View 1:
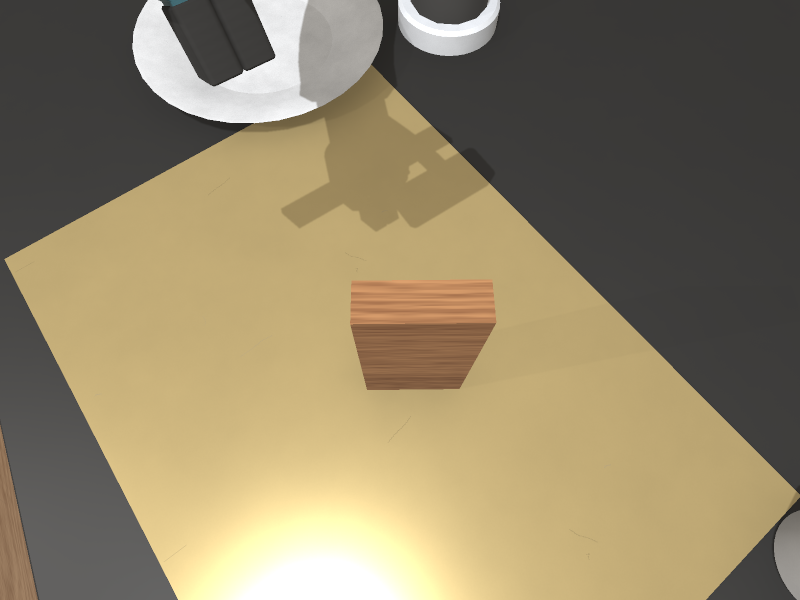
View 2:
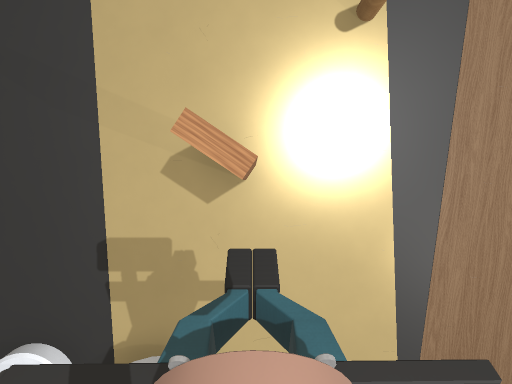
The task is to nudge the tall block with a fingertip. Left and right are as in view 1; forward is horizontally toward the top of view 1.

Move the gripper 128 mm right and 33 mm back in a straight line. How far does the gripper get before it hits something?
All the way
